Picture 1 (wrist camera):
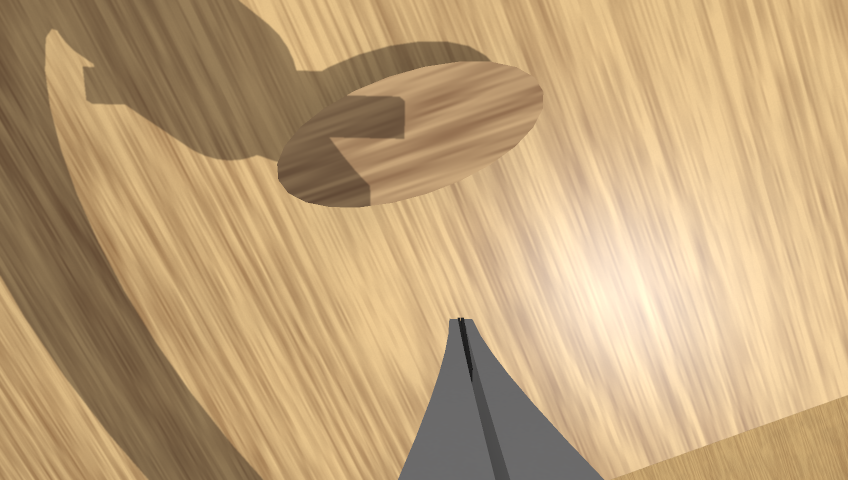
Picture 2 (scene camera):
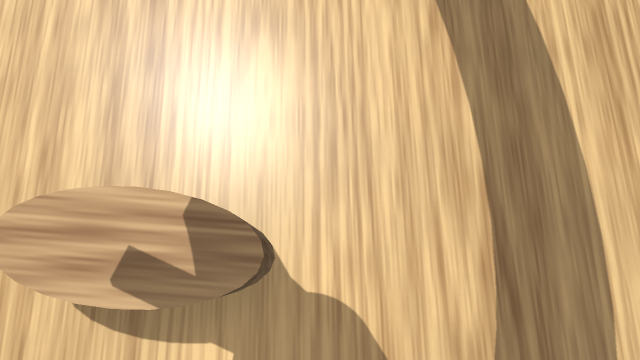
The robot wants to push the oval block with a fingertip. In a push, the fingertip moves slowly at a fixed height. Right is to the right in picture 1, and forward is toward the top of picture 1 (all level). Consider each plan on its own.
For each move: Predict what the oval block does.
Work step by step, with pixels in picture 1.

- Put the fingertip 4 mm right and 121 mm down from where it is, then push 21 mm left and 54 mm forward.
Center of mass: (409, 136)
Path: (455, 253) to (416, 152)
The line of the push goes through the center of mass.
That leaves almost no lever to turn it.
Answer: It slides along with almost no turn.

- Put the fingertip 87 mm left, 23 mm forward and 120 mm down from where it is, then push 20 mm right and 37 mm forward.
Center of mass: (409, 136)
Path: (283, 210) to (317, 140)
Looking along the push, its line passes 42 mm left of the center of mass.
Pushing on the left turns it clockwise.
Answer: It slides, and turns clockwise by about 20° (seen from above).

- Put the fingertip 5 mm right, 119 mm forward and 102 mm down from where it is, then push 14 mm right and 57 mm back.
Center of mass: (409, 136)
Path: (461, 7) to (488, 134)
Looking along the push, its line passes 37 mm left of the center of mass.
Pushing on the left turns it clockwise.
Answer: It slides, and turns clockwise by about 35° (seen from above).

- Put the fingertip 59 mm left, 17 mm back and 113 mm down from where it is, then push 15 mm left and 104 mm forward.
Center of mass: (409, 136)
Path: (336, 287) to (299, 84)
Looking along the push, its line passes 50 mm left of the center of mass.
Pushing on the left turns it clockwise.
Answer: It slides, and turns clockwise by about 45° (seen from above).

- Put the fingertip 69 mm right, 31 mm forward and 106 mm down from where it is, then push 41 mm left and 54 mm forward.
Center of mass: (409, 136)
Path: (588, 198) to (509, 84)
Looking along the push, its line passes 53 mm right of the center of mass.
Pushing on the right turns it counterclockwise.
Answer: It slides, and turns counterclockwise by about 20° (seen from above).
